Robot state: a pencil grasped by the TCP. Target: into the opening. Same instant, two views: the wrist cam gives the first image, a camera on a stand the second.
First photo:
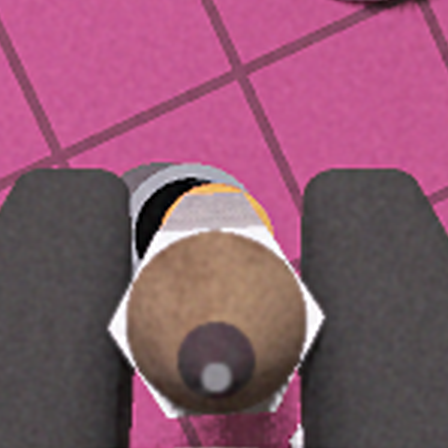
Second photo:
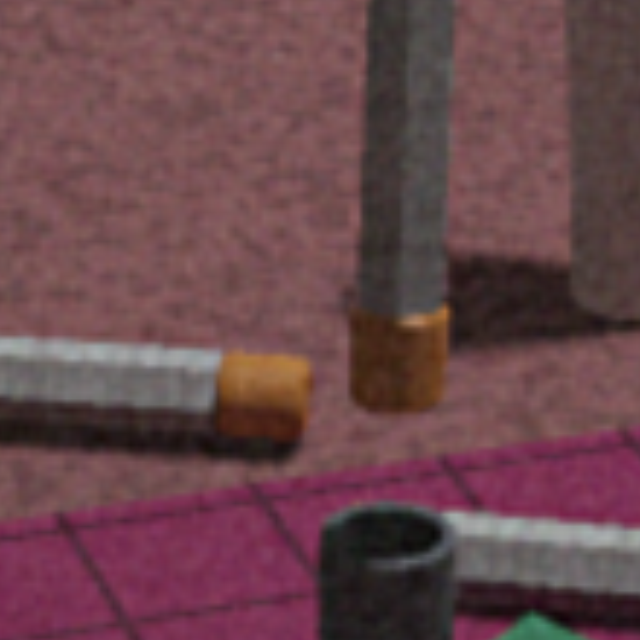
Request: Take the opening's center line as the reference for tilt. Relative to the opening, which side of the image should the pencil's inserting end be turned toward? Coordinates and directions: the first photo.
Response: Left
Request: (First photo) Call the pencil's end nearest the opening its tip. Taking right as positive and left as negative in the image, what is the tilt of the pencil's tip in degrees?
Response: 7.0°
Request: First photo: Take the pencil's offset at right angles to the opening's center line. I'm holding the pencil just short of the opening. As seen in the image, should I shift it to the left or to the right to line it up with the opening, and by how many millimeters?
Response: To the left, 0.7 mm
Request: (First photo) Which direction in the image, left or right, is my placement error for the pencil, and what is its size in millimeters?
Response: Right, 0.7 mm
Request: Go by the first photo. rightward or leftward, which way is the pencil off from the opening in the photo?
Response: rightward
